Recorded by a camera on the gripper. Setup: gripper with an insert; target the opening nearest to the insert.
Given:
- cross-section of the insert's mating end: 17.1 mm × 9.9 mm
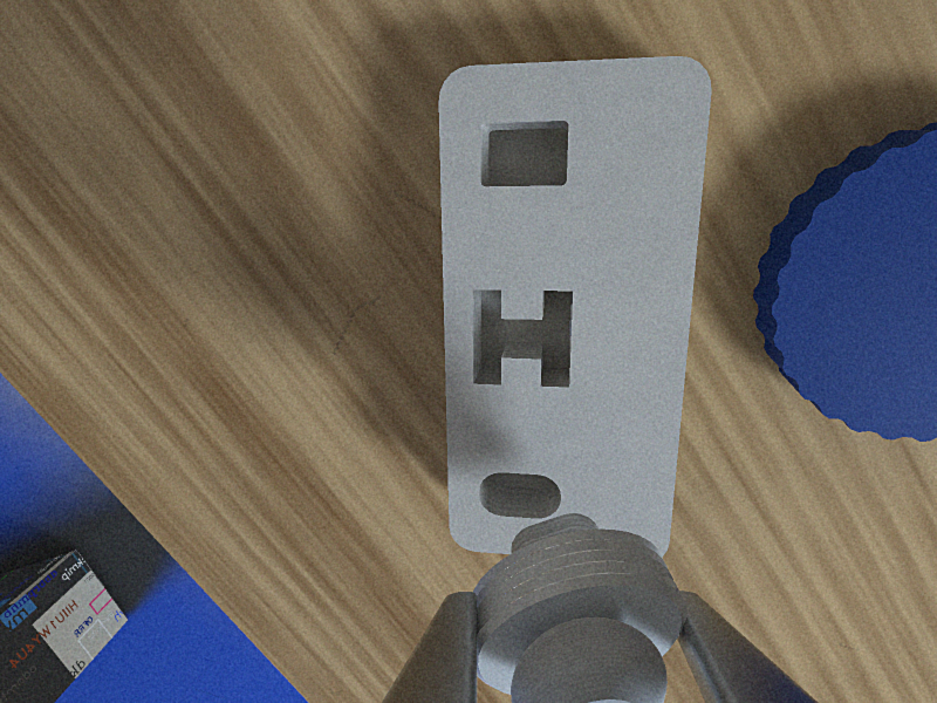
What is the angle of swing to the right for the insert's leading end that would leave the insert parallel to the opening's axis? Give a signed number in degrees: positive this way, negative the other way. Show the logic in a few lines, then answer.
Leading end at [554, 540]
30 mm back along its center line: [583, 666]
If it were straight, that would be at [553, 663]
The difference has a component of 30.7 px to the right
At about 7.3 px/mm, that's 30.7 / 7.3 = 4.2 mm
Its rear end leans asin(4.2 / 30) = 8° that way, so its leading end points to the left
Answer: +8
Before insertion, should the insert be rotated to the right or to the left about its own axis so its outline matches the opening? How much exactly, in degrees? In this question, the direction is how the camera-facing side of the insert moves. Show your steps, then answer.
Across its leading end, its midline runs from [515, 553] to [595, 527]
Matched to the opening, that would run from [512, 540] to [597, 540]
So it's rolled about 20° to the left
Answer: right, 20 degrees
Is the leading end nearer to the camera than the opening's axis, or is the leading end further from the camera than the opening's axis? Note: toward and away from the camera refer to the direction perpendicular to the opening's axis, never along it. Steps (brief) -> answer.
Leading end at [554, 540], opening at [519, 495]
Gap along the axis ≈ 13.7 mm
Pushed straight in, it lands at [555, 503]
Its miss has a component of 3.9 px further from the camera
Scale that way ≈ 4.2 px/mm
Offset = 3.9 / 4.2 = 0.9 mm
Answer: further
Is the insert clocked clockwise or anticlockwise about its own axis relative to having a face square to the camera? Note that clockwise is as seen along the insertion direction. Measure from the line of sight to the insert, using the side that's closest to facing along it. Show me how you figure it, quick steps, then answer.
Across its leading end, its midline runs from [515, 553] to [595, 527]
Square to the camera, that would run from [513, 548] to [596, 532]
So it's rolled about 8° anticlockwise
Answer: anticlockwise
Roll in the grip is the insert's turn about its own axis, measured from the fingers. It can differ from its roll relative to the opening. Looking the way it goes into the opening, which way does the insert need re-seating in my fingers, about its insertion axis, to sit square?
Clockwise
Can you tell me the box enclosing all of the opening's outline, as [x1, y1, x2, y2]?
[479, 472, 560, 518]
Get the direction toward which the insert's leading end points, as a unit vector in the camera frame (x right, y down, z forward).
[0.01, -0.28, 0.96]
